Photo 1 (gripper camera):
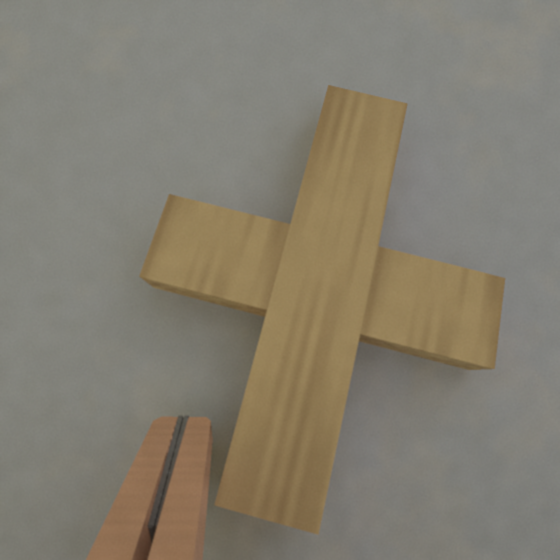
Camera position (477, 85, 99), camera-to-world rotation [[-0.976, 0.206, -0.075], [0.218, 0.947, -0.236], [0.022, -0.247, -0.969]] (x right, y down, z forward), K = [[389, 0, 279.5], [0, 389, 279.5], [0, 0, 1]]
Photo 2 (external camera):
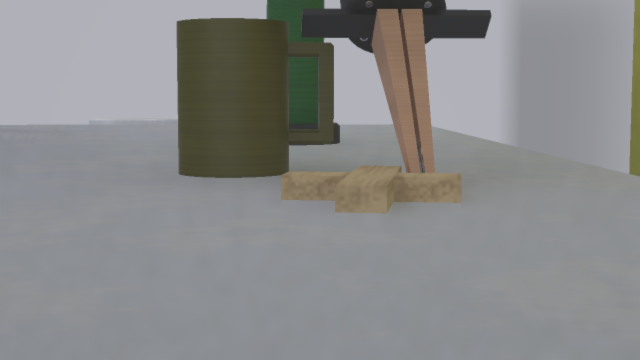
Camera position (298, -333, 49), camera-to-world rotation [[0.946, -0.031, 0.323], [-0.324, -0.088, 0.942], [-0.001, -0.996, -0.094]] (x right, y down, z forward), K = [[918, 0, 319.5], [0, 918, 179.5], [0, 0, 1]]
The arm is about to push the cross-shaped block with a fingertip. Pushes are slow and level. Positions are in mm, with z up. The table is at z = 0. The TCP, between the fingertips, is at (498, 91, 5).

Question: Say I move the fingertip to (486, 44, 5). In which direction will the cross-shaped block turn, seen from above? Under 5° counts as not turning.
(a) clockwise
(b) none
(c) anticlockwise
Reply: a

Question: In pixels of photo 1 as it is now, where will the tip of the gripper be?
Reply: (203, 225)

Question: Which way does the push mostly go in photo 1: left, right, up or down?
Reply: up

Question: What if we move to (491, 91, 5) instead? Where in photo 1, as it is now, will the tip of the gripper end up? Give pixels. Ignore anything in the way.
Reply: (215, 417)
